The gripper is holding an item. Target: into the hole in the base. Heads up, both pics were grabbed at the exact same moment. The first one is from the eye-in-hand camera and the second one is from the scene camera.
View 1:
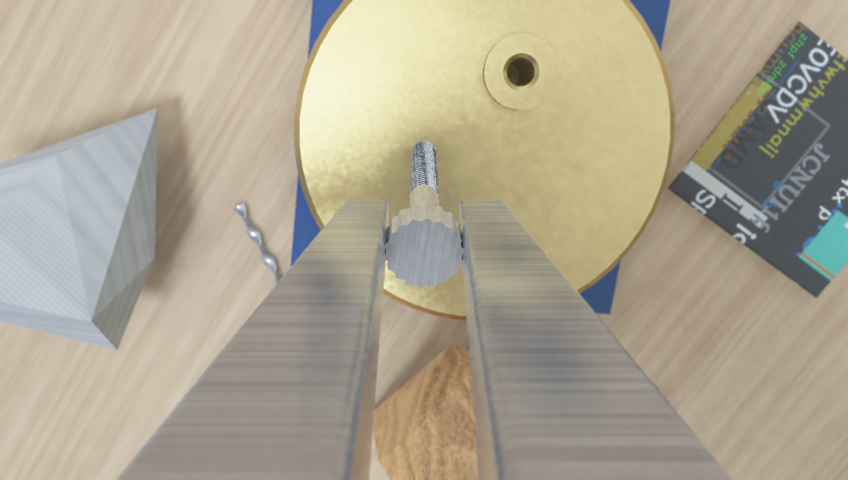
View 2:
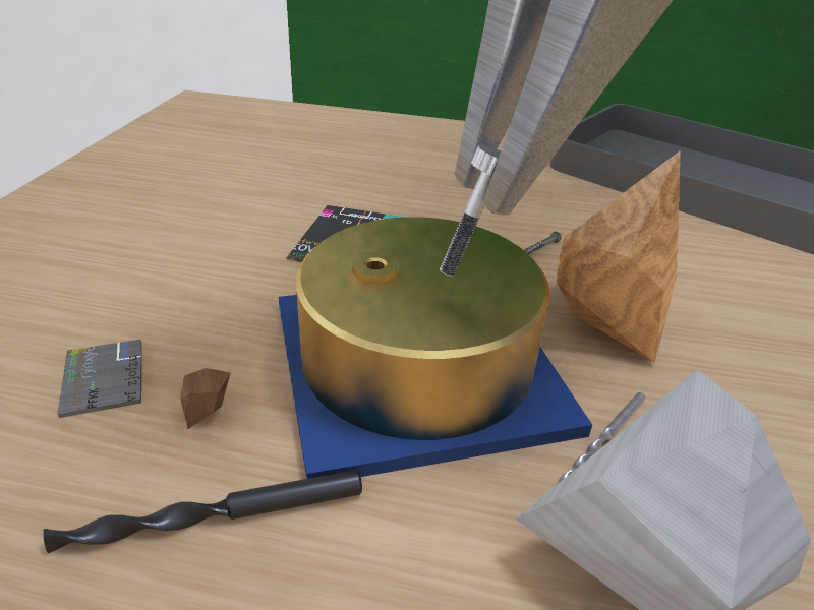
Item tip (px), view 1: (424, 152)
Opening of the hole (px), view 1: (521, 72)
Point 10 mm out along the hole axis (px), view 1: (529, 69)
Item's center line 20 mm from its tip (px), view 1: (424, 199)
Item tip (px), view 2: (446, 272)
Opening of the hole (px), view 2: (375, 263)
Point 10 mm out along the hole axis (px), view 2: (375, 235)
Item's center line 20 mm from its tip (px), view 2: (473, 212)
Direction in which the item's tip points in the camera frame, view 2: [-0.35, 0.83, 0.44]
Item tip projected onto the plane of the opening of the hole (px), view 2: (445, 287)
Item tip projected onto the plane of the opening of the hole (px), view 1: (424, 150)

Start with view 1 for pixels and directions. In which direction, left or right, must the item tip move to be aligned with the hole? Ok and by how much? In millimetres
20 mm right

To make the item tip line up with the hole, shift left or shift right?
Right

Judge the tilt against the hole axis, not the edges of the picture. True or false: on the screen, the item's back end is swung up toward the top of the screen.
False

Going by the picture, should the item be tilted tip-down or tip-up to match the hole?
tip-down

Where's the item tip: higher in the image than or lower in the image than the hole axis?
Lower

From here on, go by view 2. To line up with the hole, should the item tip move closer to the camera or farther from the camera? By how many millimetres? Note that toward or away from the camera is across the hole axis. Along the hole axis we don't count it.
12 mm farther

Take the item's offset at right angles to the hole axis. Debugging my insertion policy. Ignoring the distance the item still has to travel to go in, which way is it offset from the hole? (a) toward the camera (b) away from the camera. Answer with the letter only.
a

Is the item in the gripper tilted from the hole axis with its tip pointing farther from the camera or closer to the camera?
Closer

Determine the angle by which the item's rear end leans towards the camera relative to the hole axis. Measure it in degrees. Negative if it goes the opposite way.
-8
